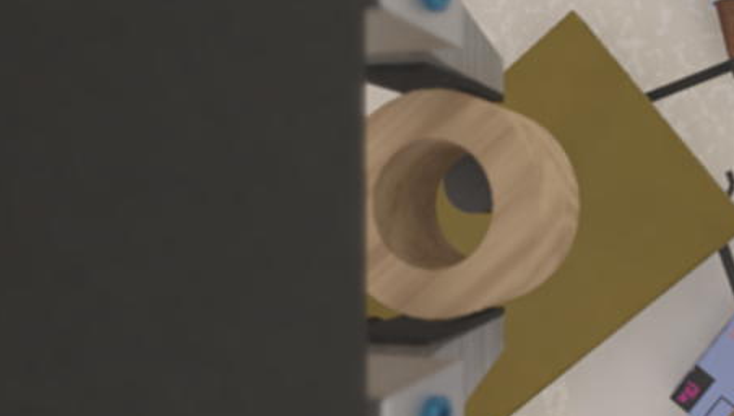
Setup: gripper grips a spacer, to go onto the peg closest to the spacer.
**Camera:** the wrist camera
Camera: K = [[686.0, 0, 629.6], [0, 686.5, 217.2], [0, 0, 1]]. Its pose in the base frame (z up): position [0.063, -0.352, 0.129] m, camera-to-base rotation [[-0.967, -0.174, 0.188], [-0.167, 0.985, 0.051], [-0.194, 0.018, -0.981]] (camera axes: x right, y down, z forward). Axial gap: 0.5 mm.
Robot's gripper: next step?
Shift the spacer 4 mm up in the image and 3 mm away from the camera. Then slide it straight on.
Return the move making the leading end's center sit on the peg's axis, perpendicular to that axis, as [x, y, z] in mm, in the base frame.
[3.5, -3.7, 0.0]
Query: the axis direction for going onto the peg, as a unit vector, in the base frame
[0.00, 0.00, -1.00]
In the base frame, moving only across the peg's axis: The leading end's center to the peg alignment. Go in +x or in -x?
+x
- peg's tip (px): [473, 181]
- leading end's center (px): [487, 205]
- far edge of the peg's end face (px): [443, 180]
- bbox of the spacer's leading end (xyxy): [399, 109, 579, 301]
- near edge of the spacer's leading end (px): [579, 209]
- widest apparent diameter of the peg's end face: 65 px
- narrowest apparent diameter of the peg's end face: 60 px
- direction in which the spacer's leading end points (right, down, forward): [0.21, -0.01, 0.98]
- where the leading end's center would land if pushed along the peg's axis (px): [488, 205]
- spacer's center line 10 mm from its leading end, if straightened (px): [462, 205]
